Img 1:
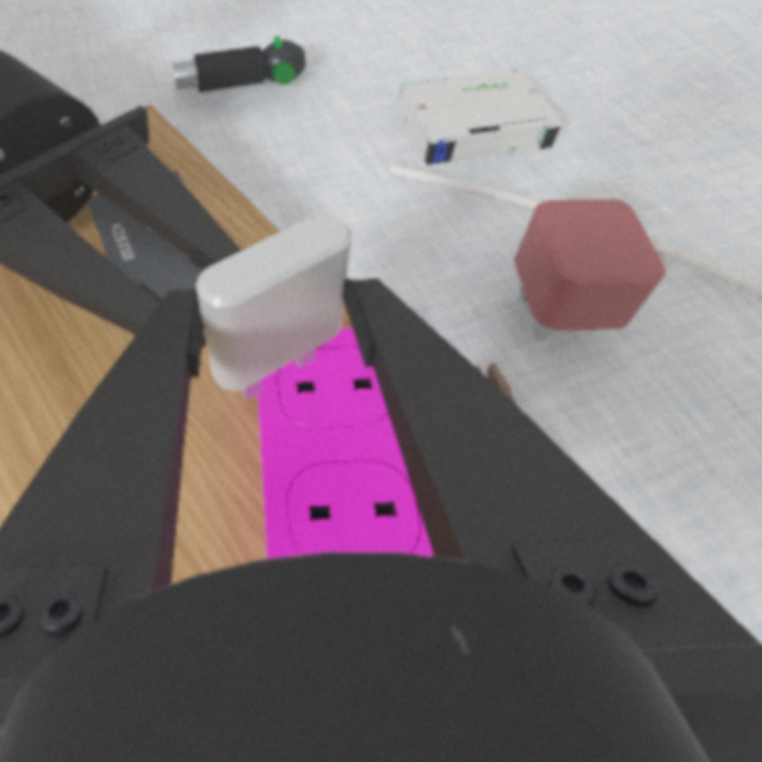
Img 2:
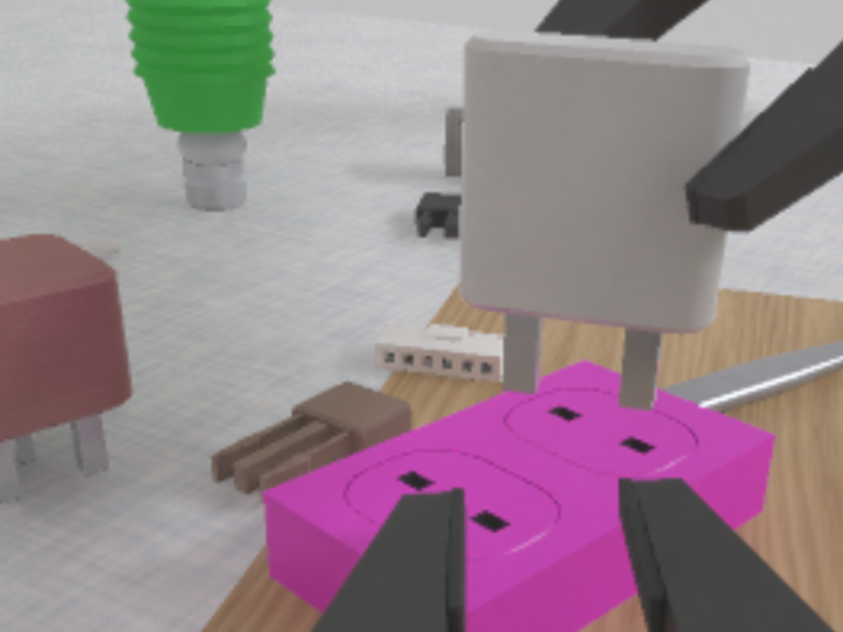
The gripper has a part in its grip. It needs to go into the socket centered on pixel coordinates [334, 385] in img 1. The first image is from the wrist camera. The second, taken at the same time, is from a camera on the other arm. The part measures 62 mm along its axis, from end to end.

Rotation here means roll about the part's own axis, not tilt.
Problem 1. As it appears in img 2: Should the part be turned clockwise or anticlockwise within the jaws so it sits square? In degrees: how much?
30° clockwise
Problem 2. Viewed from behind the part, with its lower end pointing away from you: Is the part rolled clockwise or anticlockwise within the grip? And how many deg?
30° anticlockwise
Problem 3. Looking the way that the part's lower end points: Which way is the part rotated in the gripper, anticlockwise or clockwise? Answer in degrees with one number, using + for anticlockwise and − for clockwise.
30
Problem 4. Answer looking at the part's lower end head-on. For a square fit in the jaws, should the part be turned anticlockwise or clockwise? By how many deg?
30° anticlockwise
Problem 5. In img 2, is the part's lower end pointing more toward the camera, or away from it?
away
